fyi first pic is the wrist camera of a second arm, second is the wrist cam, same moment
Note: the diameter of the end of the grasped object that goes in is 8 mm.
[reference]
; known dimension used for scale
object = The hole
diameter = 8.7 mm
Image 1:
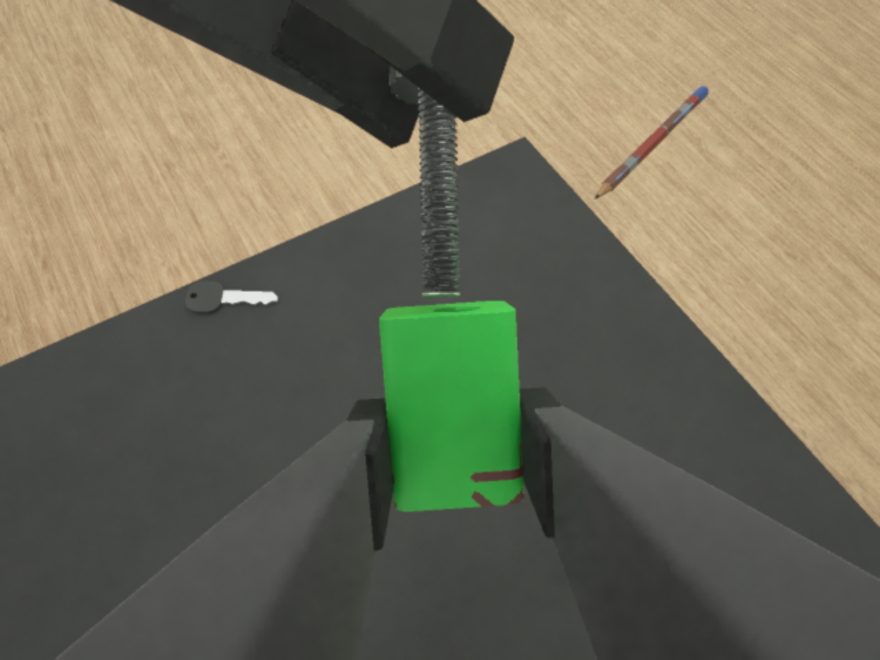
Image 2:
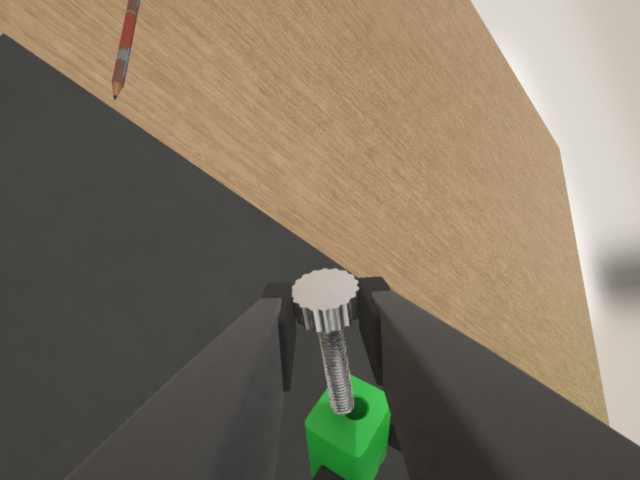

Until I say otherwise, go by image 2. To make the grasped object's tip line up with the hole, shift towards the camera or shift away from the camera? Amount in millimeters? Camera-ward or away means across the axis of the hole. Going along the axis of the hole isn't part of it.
Away, 1.0 mm
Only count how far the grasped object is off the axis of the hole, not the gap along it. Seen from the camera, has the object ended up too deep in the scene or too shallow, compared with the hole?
Too shallow
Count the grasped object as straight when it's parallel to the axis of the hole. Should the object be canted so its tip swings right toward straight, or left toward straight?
Left
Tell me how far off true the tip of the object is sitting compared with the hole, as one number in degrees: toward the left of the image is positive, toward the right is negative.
-5°
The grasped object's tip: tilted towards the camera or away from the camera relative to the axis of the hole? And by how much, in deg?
Towards, 6°
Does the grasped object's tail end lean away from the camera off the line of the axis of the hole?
Yes
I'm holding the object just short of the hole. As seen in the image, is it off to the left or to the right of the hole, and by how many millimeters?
To the left, 4.2 mm
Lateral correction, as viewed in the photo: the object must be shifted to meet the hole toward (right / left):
Right
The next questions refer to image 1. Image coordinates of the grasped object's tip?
(441, 296)
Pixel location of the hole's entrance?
(457, 309)
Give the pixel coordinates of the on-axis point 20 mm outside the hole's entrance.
(450, 206)
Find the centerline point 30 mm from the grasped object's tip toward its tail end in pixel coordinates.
(438, 147)
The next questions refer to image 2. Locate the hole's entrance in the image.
(354, 407)
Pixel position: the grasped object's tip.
(342, 405)
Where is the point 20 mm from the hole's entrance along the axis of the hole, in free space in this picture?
(355, 371)
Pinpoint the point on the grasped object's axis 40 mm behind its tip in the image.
(328, 314)
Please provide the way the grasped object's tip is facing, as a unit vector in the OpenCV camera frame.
[0.13, 0.86, 0.50]
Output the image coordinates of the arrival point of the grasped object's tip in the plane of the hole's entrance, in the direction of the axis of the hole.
(342, 409)
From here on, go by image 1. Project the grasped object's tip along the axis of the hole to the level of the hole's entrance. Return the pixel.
(442, 308)
